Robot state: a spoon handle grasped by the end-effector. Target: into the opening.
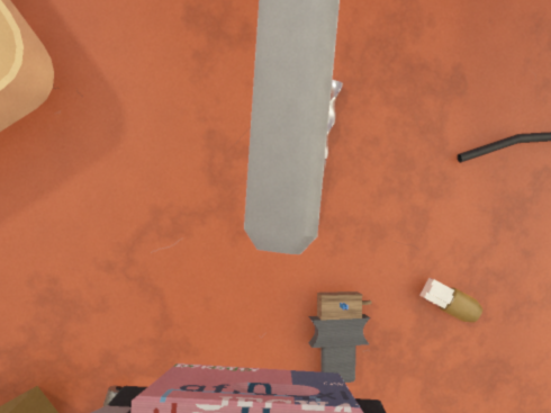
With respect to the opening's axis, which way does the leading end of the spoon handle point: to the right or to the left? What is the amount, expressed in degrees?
left, 0.5°
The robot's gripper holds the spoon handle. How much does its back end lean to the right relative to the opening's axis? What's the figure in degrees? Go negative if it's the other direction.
0.5
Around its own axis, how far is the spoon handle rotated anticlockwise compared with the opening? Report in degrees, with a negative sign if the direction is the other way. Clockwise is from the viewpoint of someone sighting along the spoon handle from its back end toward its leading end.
-27.8
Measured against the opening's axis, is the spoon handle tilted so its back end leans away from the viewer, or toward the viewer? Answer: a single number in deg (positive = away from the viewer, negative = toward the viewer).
-7.5
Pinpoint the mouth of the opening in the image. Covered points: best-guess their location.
x=275, y=388
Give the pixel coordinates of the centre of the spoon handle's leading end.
x=278, y=251
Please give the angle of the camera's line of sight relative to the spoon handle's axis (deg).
85.7°
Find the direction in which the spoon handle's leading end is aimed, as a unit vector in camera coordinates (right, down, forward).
[-0.09, 0.98, 0.18]
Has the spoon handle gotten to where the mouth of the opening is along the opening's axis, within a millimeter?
no
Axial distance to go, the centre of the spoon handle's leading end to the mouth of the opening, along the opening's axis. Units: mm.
29.5 mm
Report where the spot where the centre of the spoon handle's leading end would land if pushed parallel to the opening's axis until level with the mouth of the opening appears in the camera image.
x=268, y=389
